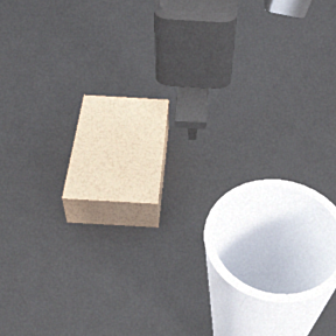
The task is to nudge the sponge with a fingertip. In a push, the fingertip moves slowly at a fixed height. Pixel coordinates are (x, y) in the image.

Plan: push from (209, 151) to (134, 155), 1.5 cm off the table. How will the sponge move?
It slides along with almost no turn.
